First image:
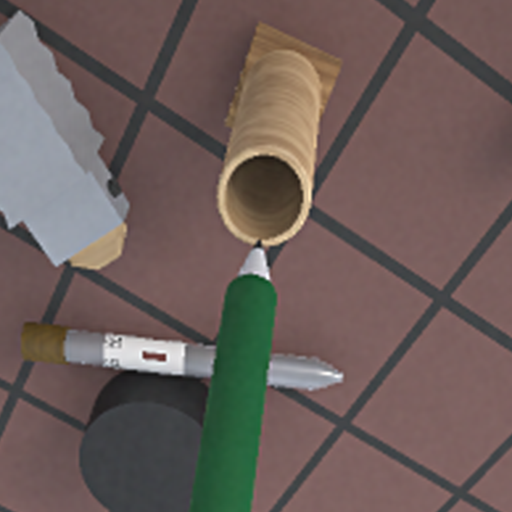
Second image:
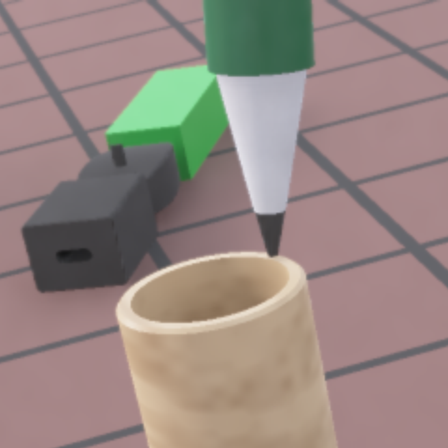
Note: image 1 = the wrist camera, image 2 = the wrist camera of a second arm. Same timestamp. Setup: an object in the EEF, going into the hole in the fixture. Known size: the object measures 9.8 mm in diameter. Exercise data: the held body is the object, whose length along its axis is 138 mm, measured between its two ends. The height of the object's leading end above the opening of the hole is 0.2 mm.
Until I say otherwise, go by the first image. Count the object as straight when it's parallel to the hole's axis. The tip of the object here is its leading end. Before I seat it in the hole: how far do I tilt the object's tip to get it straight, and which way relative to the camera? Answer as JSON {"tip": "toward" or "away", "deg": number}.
{"tip": "away", "deg": 9}

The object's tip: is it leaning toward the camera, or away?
toward

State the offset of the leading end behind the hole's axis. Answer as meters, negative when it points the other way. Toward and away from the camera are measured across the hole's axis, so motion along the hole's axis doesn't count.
0.0078

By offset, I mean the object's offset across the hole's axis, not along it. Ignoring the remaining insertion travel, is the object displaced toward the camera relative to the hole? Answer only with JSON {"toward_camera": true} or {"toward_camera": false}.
{"toward_camera": false}

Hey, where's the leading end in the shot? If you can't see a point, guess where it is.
[259, 241]

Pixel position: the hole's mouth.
[263, 198]

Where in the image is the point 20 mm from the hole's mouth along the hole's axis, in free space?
[255, 244]

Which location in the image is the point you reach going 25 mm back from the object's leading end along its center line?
[247, 324]

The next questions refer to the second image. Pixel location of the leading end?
[272, 255]

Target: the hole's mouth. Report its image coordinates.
[209, 288]

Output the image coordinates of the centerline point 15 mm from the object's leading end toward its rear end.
[263, 94]

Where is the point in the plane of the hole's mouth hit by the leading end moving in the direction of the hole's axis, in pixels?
[273, 258]

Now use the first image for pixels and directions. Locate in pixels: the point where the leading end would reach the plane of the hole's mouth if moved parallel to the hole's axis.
[259, 241]

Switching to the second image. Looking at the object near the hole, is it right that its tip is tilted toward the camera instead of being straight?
Yes

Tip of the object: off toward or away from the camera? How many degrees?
Toward, 6°
